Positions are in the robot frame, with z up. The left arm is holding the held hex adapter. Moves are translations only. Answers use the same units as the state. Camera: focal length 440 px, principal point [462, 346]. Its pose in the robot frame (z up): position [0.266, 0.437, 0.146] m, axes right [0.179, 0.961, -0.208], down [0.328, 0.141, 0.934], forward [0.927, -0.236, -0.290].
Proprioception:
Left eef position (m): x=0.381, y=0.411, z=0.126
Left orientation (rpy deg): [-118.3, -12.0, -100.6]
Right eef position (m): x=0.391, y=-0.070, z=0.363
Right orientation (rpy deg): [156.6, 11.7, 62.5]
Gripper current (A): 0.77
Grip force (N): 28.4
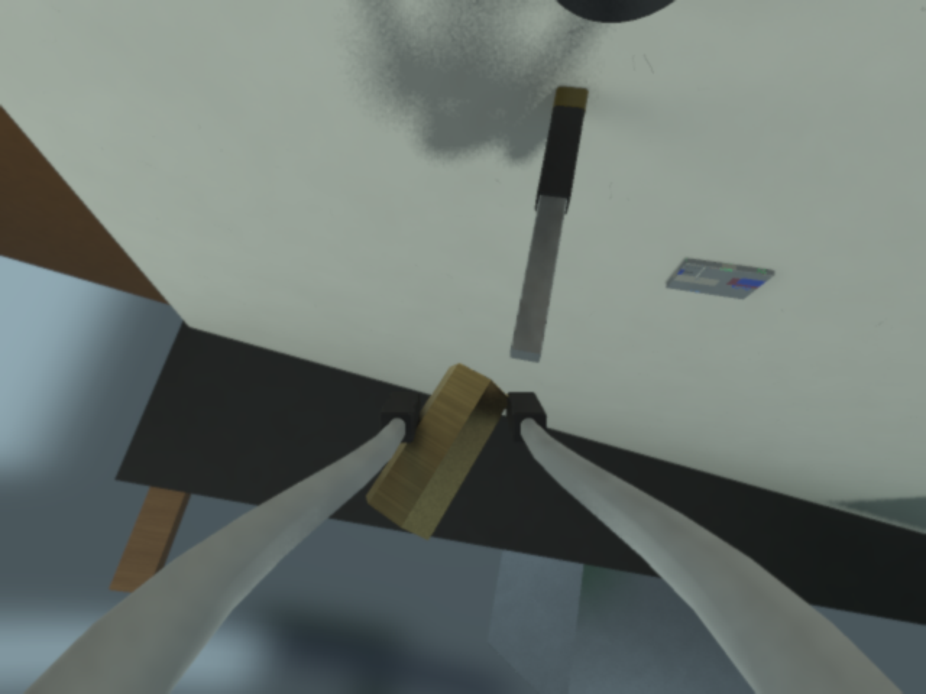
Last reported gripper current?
0.77 A
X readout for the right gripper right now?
0.391 m
